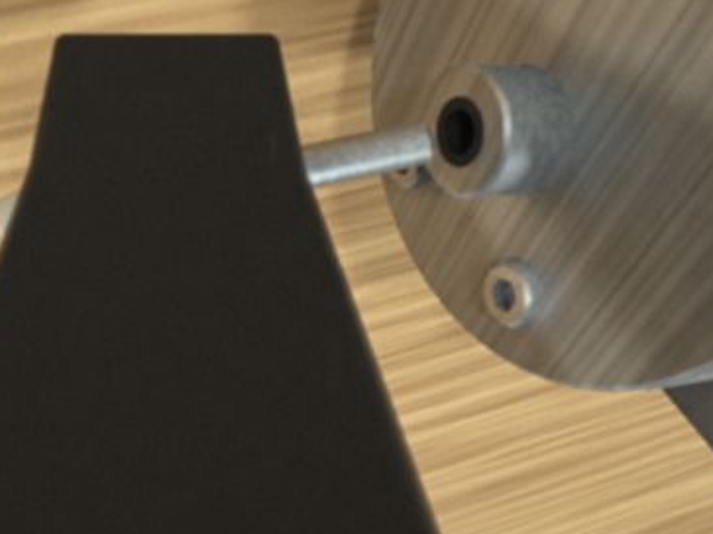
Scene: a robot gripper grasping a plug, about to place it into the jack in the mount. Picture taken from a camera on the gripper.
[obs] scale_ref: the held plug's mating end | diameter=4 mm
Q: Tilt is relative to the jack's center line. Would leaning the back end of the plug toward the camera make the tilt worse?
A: No
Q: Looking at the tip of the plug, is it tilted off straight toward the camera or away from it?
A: Toward
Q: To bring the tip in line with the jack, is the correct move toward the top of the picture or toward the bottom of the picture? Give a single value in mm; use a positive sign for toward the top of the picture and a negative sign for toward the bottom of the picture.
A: +0.8
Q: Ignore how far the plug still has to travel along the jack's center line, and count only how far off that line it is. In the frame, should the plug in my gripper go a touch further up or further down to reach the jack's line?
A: up
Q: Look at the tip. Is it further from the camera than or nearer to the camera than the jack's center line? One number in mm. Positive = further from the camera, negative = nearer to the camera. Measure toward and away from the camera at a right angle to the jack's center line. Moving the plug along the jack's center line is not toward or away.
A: +0.5
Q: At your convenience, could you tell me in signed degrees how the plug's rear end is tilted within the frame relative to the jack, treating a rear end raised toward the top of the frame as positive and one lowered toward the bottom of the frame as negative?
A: -10°
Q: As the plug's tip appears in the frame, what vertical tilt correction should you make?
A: Tip tilted down
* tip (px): (425, 141)
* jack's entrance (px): (459, 131)
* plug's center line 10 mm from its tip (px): (324, 163)
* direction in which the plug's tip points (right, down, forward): [0.95, -0.20, 0.22]
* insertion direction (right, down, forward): [0.93, -0.04, 0.37]
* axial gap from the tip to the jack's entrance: 3.4 mm
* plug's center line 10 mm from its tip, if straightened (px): (331, 144)
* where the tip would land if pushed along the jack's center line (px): (455, 140)
